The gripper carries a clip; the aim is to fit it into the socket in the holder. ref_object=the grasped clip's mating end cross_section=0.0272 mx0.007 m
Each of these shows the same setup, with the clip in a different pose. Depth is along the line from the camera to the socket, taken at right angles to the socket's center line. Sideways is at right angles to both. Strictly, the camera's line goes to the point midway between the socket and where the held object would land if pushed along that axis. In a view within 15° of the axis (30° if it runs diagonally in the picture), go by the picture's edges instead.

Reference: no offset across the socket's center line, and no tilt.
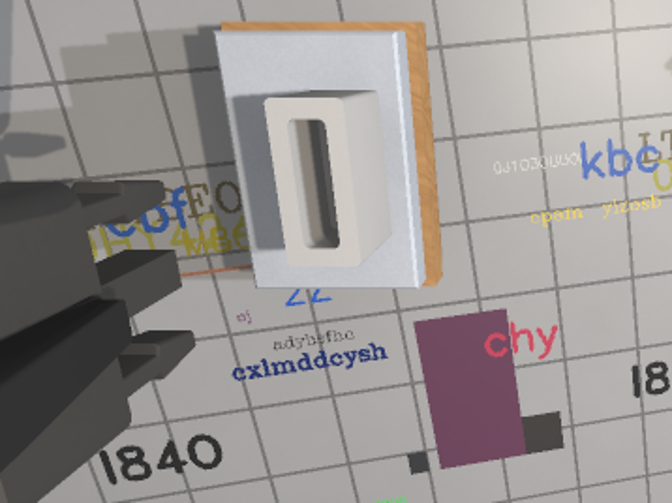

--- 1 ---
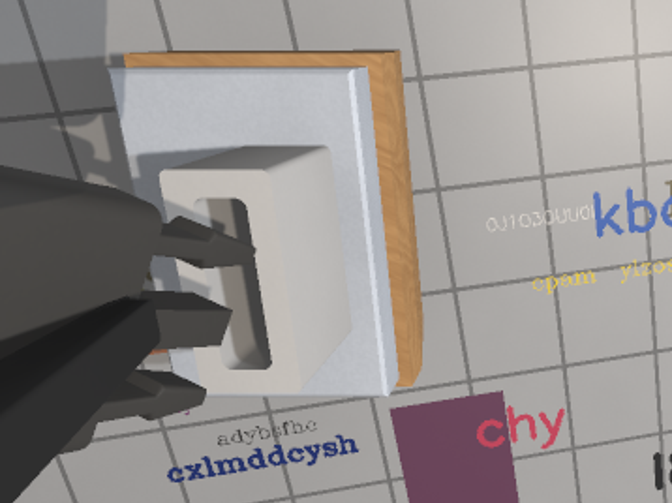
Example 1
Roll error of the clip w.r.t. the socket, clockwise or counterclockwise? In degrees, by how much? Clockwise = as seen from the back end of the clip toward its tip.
20 degrees clockwise
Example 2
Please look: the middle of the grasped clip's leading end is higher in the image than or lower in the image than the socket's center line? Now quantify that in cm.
0.05 cm lower
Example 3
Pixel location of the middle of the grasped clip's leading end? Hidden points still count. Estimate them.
[209, 318]
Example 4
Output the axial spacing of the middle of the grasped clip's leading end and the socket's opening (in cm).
1.35

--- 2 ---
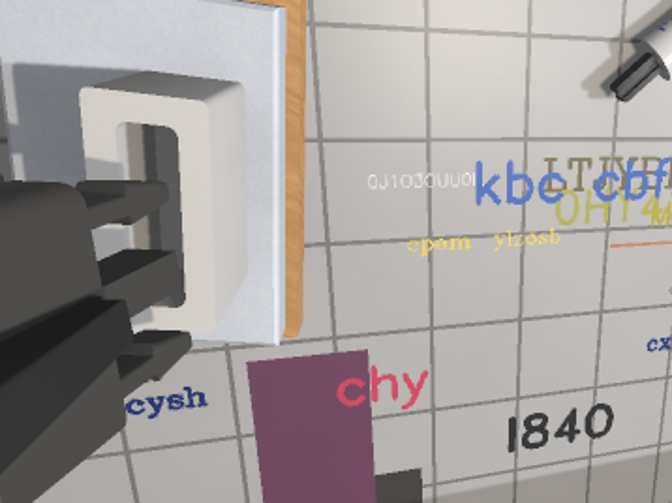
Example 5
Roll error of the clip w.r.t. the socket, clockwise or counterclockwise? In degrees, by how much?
6 degrees counterclockwise
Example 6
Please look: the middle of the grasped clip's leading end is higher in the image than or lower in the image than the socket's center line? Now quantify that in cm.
0.41 cm lower
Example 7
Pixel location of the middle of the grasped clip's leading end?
[155, 267]
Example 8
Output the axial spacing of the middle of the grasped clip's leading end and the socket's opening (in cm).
1.17

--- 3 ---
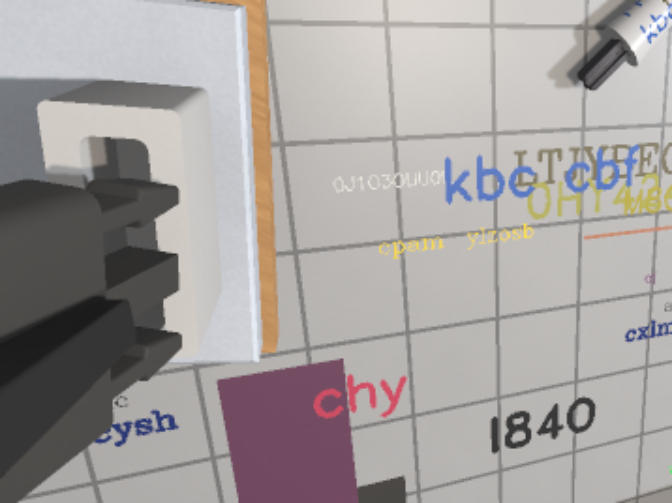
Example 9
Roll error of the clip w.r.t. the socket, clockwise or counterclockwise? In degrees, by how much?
3 degrees clockwise
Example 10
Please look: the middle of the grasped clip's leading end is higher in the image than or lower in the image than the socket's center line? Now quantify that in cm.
0.35 cm lower
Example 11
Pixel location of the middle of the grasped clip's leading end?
[155, 267]
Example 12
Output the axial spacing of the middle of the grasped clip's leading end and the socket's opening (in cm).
0.34

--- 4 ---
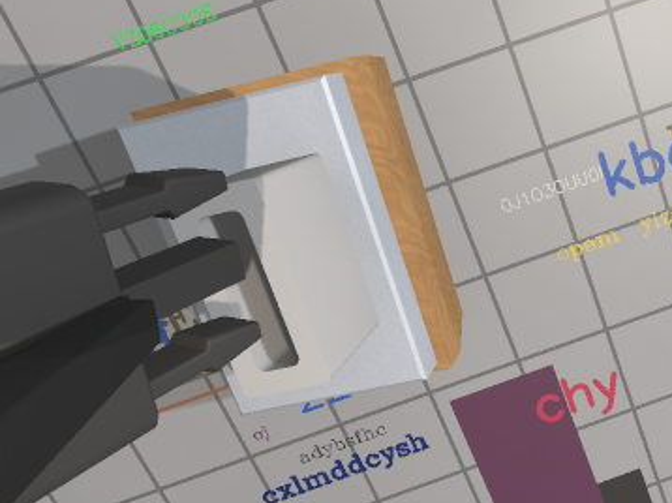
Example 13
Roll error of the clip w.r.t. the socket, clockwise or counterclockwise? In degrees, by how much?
13 degrees clockwise
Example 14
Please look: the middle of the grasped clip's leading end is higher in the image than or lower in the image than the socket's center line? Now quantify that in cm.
1.29 cm higher
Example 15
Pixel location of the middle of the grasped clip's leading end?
[224, 256]
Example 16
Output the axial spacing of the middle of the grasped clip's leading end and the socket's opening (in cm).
2.16

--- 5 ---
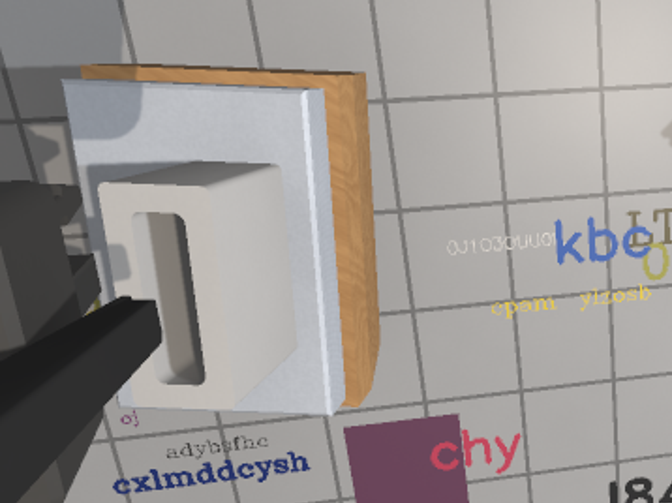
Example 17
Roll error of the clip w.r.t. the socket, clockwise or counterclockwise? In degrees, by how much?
2 degrees counterclockwise
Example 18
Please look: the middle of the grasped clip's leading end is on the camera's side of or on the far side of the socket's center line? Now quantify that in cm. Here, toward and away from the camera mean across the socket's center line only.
0.23 cm to the far side
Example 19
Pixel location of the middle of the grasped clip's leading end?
[70, 273]
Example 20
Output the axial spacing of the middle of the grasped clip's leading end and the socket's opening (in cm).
1.27
